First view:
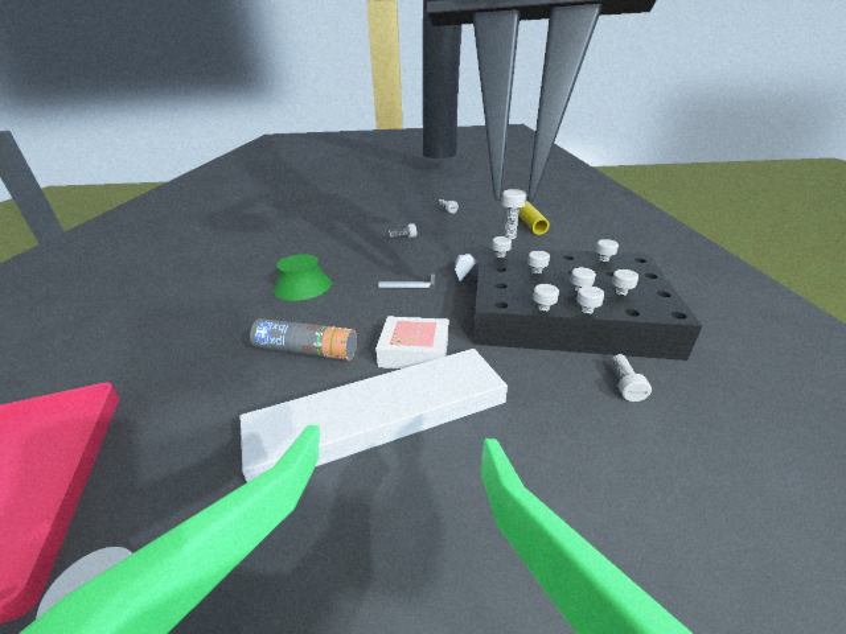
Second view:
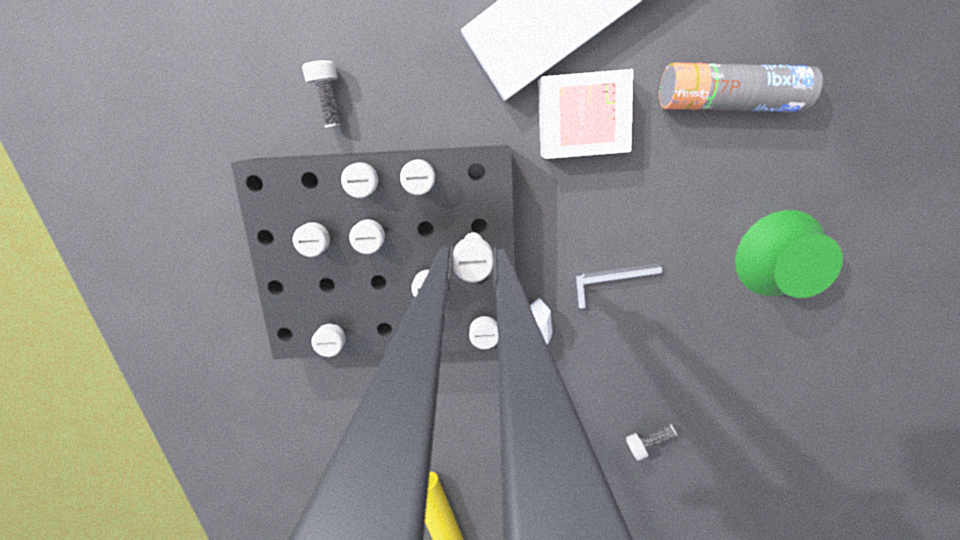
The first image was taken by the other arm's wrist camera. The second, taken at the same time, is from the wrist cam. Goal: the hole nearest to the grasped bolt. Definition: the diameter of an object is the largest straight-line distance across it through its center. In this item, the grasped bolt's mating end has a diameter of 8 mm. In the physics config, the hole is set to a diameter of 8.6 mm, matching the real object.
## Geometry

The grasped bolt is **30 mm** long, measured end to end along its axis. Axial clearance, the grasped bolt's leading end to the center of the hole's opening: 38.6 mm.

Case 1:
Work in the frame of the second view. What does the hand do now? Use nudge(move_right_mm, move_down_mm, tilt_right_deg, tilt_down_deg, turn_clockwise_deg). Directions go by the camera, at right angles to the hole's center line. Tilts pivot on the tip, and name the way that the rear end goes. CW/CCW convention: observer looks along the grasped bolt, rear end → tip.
nudge(2.7, 1.9, 0, 0, 0)
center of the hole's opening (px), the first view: [501, 286]
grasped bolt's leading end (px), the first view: [510, 237]
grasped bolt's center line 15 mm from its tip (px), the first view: [512, 215]
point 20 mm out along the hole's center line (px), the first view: [503, 261]
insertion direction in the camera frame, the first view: [0.04, 0.84, 0.55]
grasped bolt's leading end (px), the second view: [473, 242]
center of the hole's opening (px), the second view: [479, 226]
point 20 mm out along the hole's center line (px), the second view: [479, 236]
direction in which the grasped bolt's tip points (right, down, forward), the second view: [-0.01, -0.31, 0.95]
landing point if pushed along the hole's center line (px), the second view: [474, 222]
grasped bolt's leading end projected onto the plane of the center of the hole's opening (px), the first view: [504, 287]
